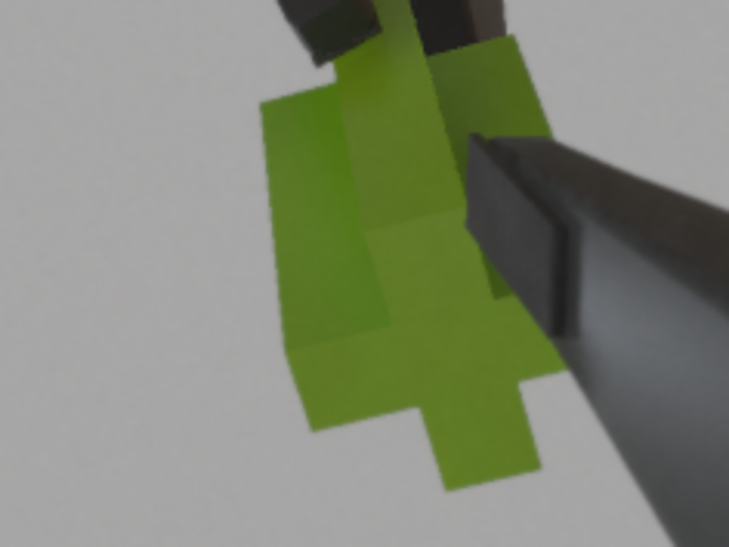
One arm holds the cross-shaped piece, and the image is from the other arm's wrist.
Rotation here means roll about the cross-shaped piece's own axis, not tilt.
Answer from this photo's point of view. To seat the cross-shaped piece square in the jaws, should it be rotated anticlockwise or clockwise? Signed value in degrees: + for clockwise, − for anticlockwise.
-15
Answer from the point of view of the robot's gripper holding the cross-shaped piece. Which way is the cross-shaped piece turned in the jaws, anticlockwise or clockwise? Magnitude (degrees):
15° anticlockwise
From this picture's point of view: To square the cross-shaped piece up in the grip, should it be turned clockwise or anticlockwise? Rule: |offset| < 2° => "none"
anticlockwise
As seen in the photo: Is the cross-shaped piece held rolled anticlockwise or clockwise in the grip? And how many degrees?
15° clockwise
